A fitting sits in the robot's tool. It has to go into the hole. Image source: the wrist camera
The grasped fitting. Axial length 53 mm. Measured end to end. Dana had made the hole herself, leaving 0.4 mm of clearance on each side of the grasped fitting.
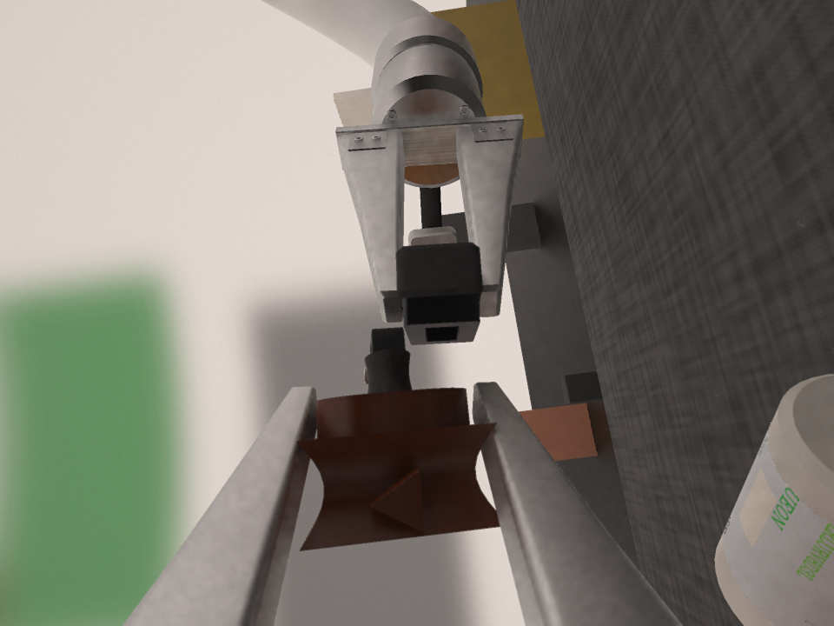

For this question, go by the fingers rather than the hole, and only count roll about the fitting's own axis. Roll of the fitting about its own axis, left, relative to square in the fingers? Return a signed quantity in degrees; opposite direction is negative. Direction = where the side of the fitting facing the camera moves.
-4
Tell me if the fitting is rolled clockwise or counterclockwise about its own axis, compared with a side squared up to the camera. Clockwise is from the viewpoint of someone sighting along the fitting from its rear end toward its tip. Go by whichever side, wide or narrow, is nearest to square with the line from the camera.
clockwise
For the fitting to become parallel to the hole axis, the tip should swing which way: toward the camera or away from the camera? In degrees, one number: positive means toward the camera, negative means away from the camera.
0
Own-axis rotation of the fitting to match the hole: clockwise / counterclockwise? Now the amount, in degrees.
9° counterclockwise
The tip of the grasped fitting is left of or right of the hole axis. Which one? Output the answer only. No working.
left
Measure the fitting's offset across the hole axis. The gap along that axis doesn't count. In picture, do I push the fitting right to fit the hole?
Yes
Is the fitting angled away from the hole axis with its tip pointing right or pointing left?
left
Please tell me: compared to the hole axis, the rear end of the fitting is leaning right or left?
right
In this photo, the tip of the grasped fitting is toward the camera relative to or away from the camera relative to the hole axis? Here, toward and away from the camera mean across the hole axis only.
toward
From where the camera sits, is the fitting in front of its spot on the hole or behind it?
in front
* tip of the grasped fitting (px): (385, 335)
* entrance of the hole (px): (442, 334)
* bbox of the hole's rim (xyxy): [424, 326, 459, 341]
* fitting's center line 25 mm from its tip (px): (391, 418)
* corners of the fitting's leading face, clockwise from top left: (371, 329), (402, 327), (397, 340), (370, 342)
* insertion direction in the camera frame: [-0.05, -0.97, 0.23]
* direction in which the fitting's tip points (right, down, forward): [-0.09, -0.97, 0.23]
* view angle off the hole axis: 80°
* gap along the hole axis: 0.6 mm
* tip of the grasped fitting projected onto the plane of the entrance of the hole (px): (385, 333)
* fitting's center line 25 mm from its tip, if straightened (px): (388, 418)
